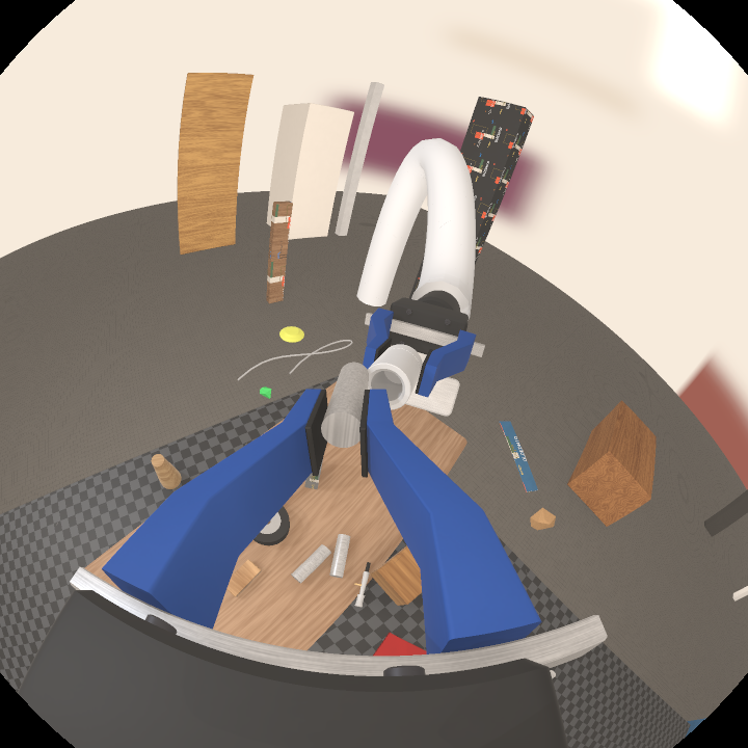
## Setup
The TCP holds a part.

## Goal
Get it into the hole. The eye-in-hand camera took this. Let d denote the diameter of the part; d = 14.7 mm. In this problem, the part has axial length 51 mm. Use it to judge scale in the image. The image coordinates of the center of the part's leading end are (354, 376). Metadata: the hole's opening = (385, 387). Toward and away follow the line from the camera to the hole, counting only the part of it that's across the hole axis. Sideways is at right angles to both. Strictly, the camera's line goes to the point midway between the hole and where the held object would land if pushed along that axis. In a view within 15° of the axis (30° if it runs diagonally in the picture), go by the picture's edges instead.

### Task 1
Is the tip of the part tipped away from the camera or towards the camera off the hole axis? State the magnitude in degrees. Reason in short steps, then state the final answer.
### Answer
Tip at (354, 376)
50 mm back along its center line: (342, 429)
If it were straight, that would be at (303, 426)
The difference has a component of 19.0 px towards the camera
At about 2.03 px/mm, that's 19.0 / 2.03 = 9.4 mm
Its rear end leans asin(9.4 / 50) = 11° that way, so its tip points away from the camera
Answer: away, 11°

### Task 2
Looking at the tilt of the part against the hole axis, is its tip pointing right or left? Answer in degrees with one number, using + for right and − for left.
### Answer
-13

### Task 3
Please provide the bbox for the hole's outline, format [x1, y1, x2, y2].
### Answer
[369, 372, 401, 402]

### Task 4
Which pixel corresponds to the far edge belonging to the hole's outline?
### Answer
(376, 398)

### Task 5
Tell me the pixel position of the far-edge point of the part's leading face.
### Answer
(346, 386)

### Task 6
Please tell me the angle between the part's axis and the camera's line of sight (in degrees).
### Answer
23°

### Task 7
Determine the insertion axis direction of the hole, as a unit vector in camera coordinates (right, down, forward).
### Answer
[0.32, -0.36, 0.88]

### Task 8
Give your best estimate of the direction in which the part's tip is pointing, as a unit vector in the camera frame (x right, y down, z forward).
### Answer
[0.03, -0.37, 0.93]

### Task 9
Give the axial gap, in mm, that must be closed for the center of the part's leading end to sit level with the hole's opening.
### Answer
2.3 mm

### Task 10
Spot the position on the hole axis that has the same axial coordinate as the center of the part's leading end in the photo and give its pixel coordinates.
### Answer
(384, 389)

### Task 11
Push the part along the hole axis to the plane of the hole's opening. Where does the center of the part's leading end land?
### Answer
(356, 374)
